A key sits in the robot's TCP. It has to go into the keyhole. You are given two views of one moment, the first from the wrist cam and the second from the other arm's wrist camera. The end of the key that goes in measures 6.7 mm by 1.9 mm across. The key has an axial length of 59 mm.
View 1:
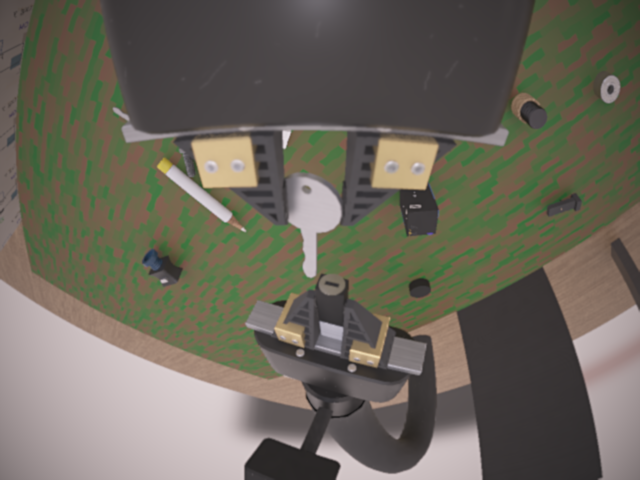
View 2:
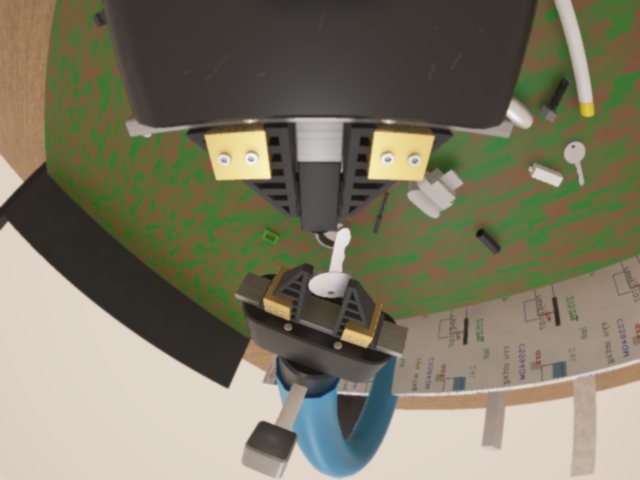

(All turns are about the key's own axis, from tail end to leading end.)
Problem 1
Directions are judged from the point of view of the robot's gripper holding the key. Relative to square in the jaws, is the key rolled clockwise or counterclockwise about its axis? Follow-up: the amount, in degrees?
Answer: 19.8° clockwise
